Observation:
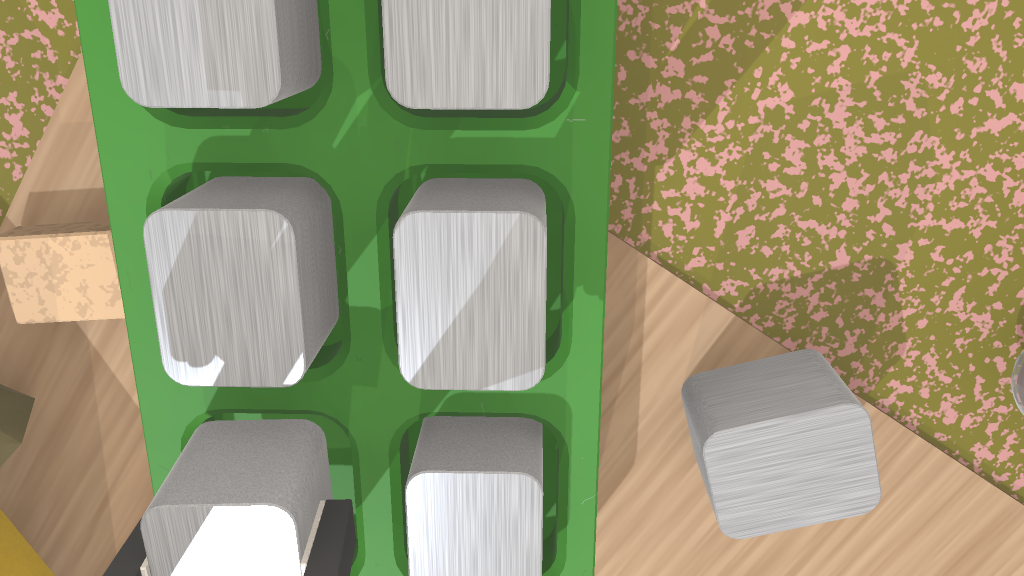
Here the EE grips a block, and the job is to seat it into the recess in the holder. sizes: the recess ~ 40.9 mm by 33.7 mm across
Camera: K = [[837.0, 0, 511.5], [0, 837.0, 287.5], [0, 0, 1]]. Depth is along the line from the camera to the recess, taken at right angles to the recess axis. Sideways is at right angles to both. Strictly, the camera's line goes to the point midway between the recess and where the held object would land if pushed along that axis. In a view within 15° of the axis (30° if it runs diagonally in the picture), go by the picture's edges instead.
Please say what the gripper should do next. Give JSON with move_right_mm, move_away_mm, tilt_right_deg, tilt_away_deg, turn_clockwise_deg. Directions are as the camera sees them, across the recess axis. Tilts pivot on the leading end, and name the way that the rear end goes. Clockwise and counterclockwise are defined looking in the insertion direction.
{"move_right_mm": 2.7, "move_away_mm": 5.1, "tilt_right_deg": -4, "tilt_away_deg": -1, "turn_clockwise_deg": 1}
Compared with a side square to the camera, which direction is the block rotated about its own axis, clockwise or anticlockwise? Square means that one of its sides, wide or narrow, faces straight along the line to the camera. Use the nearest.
anticlockwise
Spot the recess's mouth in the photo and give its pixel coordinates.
[275, 503]
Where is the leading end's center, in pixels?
[267, 489]
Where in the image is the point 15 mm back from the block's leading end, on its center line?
[248, 536]
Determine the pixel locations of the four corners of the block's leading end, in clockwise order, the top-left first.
[189, 420], [324, 417], [339, 553], [214, 556]
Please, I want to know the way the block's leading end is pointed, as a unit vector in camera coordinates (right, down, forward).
[-0.02, -0.38, 0.92]
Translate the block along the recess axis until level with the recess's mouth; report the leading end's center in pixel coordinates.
[273, 479]
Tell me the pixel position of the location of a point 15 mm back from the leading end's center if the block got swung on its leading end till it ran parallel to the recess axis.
[243, 533]
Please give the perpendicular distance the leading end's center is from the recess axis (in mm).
6
